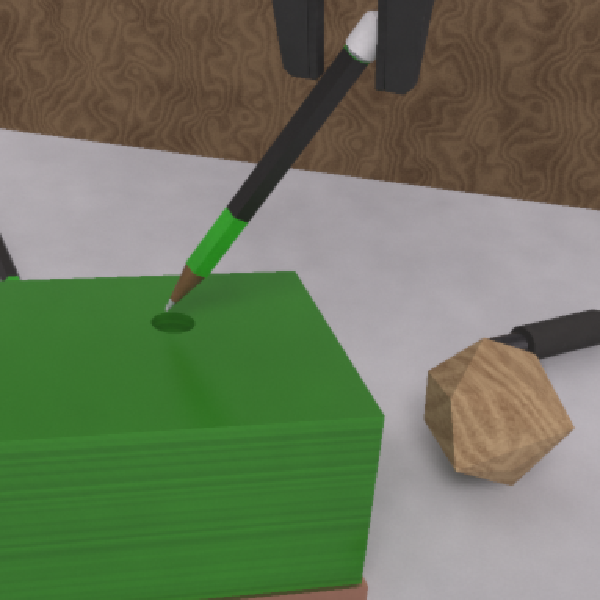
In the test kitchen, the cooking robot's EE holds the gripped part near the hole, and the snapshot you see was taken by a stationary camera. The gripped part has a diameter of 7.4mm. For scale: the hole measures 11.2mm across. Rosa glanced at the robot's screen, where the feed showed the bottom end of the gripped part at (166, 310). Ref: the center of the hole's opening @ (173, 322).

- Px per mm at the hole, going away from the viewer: 1.8
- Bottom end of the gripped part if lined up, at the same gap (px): (173, 312)

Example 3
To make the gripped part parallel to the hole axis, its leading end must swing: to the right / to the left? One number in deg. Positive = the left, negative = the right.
-28

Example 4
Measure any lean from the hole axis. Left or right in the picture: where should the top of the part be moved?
Left
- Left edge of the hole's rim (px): (151, 321)

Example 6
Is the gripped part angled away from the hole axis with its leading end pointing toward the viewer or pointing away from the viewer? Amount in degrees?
Away, 14°

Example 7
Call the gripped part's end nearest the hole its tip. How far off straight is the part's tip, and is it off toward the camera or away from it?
14°, away from the camera
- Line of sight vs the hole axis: 62°
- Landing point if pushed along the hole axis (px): (165, 320)
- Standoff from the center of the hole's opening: 2.8 mm
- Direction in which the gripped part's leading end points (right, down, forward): [-0.52, 0.68, 0.52]
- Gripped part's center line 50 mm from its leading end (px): (273, 166)
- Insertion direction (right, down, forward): [-0.06, 0.91, 0.41]
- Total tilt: 31°
